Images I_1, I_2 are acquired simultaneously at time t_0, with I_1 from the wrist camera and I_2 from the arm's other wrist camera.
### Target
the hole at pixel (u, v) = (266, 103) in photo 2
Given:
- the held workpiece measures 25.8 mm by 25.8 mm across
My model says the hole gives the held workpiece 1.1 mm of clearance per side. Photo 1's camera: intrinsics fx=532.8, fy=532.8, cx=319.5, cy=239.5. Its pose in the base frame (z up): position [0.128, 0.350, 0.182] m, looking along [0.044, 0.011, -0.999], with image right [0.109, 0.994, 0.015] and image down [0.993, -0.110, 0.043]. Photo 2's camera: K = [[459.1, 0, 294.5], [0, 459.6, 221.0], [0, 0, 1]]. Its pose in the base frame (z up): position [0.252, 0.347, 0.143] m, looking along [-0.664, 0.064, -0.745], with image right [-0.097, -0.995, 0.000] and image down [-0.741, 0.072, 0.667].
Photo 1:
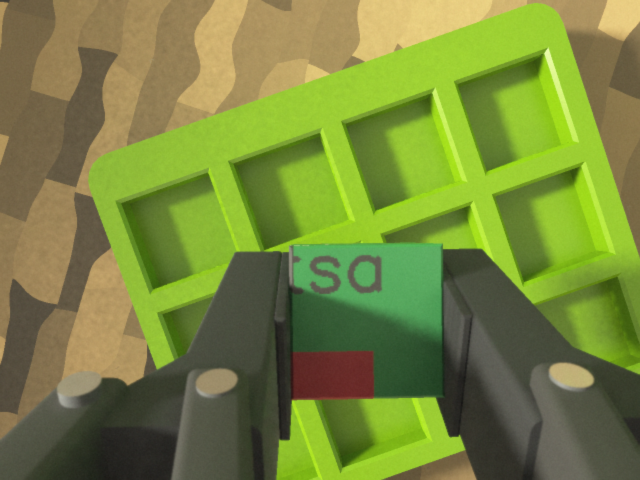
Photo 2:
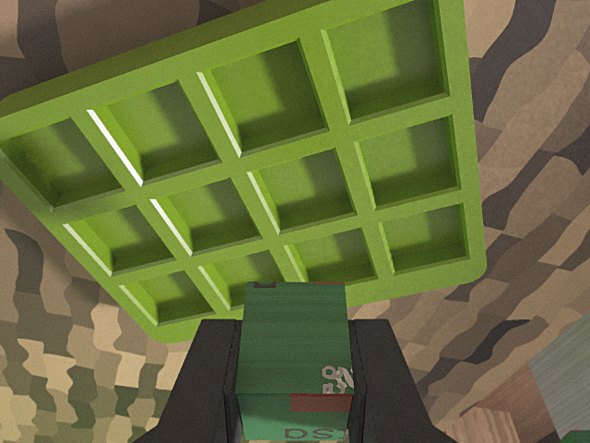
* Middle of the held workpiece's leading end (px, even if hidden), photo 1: [352, 300]
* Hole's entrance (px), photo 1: [370, 412]
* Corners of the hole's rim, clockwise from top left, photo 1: [312, 385], [398, 355], [427, 439], [342, 469]
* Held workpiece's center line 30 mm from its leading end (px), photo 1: [366, 321]
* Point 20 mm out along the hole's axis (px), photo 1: [378, 439]
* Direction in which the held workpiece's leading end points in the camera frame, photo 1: [-0.02, 0.00, 1.00]
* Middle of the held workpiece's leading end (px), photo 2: [295, 309]
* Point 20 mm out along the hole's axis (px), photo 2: [262, 139]
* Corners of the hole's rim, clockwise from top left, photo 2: [201, 74], [296, 41], [325, 129], [241, 154]
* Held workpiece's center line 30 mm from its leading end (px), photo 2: [294, 415]
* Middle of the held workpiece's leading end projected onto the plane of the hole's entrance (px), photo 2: [295, 211]
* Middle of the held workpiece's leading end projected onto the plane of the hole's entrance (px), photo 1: [341, 278]

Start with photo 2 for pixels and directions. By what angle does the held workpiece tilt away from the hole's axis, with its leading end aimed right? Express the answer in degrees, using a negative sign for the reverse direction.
0

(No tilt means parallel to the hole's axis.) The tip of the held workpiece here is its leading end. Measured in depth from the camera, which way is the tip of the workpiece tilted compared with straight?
Toward the camera

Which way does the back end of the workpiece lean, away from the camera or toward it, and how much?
Away from the camera, 2 degrees.

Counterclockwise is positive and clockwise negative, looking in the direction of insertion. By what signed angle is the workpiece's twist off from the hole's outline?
-19°

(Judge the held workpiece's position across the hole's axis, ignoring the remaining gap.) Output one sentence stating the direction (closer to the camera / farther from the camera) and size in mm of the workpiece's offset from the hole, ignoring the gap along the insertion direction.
The workpiece is 41.1 mm farther from the camera.
